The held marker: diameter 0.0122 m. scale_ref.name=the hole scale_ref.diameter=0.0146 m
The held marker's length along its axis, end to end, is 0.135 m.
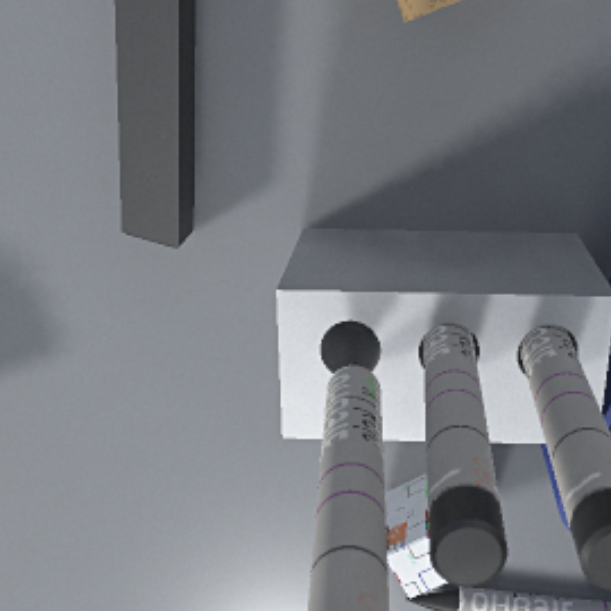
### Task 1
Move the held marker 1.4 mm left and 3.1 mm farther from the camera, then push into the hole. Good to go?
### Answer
Not yet. That move goes the wrong way. Swing the held marker's back end 2° left, pivoting on its leading end. Move the held marker 1.4 mm left and 3.1 mm closer to the camera. Then push it straight in.
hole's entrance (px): (350,350)
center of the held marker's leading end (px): (354,364)
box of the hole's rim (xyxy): [320, 320, 380, 379]
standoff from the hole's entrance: 0.2 mm
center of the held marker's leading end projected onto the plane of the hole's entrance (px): (354,364)
